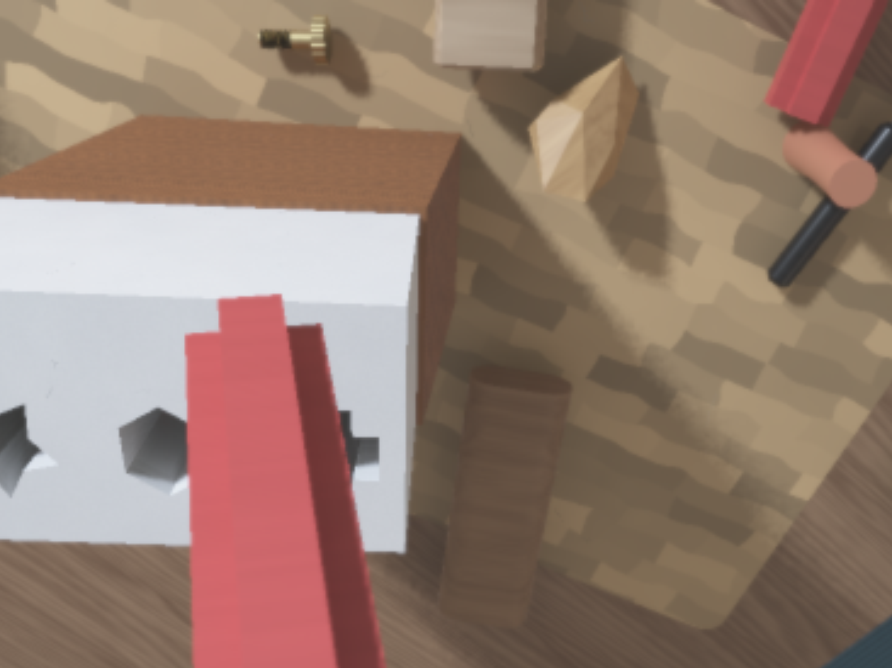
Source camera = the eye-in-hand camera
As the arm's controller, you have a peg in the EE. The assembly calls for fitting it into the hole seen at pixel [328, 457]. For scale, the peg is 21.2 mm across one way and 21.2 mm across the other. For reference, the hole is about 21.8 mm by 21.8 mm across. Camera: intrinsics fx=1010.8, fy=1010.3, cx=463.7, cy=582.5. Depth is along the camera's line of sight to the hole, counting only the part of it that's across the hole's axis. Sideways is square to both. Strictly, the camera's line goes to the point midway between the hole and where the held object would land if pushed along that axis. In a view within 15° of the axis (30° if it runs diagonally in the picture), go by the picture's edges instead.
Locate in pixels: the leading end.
x=257, y=354

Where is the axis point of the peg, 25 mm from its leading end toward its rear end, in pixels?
x=268, y=454

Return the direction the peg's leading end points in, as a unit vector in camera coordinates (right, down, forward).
[-0.20, -0.73, 0.66]

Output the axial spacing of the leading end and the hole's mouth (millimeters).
39.3

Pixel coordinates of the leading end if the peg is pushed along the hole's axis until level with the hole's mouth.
x=291, y=282

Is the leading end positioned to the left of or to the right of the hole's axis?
left

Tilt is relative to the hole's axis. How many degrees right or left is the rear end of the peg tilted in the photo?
15.7° right.

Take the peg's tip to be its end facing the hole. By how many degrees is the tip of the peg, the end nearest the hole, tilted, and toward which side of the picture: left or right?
15.7° to the left

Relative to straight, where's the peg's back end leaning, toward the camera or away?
It's leaning away from the camera.

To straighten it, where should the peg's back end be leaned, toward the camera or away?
It should be leaned toward the camera.

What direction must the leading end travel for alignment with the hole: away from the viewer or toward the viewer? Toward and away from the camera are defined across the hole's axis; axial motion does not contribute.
away

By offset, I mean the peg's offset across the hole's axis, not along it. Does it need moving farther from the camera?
Yes.
